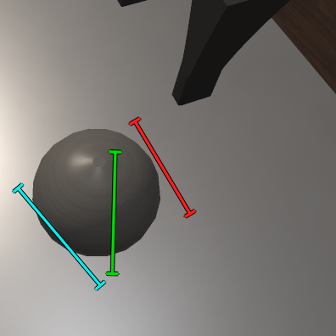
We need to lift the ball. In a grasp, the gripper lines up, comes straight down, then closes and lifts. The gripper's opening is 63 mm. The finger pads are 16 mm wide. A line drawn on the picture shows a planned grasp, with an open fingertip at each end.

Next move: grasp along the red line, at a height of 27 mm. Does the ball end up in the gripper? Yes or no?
No
